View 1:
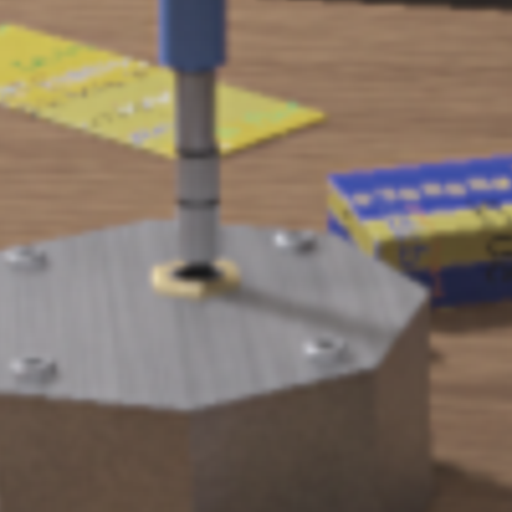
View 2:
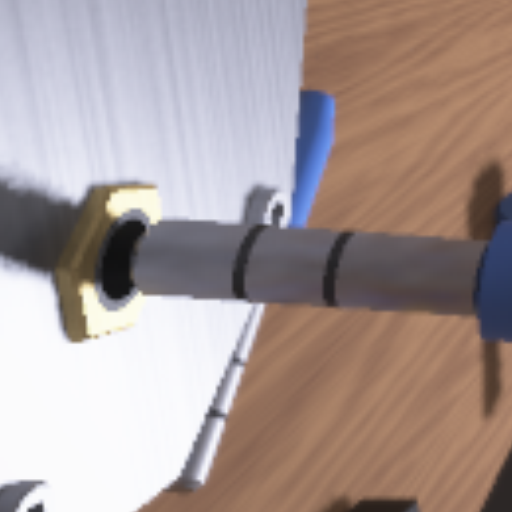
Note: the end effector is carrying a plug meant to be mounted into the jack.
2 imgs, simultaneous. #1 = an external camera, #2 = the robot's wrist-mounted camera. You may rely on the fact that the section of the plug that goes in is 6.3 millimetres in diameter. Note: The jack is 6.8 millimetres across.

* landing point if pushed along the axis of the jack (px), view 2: (119, 255)
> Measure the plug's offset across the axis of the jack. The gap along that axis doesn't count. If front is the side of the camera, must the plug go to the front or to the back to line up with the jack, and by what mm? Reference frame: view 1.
To the back, 1 mm.
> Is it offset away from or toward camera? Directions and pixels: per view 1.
Toward
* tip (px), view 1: (200, 261)
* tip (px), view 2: (144, 255)
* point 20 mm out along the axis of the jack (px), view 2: (358, 261)
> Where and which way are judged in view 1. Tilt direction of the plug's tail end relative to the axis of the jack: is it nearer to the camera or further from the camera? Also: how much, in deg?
further, 3°
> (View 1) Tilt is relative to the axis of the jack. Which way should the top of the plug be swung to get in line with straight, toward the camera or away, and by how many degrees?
Toward the camera, 3°
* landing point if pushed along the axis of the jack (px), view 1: (201, 275)
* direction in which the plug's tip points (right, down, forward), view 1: [0.03, 0.96, 0.28]
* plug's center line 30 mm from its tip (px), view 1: (194, 61)
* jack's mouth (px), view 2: (125, 259)
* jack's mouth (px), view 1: (196, 273)
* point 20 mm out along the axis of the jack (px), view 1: (191, 144)
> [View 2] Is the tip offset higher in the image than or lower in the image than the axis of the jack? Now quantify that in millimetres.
0 mm
